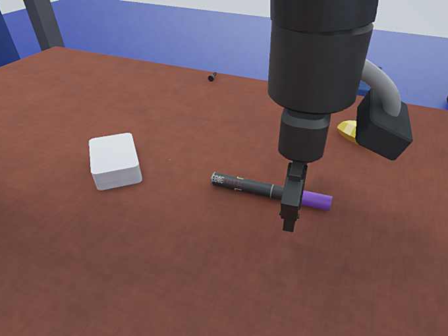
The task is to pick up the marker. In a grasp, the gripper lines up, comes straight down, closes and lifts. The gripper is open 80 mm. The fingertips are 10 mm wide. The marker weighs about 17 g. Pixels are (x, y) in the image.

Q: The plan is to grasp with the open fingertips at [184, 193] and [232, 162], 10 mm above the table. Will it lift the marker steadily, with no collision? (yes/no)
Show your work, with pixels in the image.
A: Way in: clear.
The fingers overlap it by 6 mm from their tips.
They meet a corner or a slope.
That's too steep for friction to hold.
Answer: no
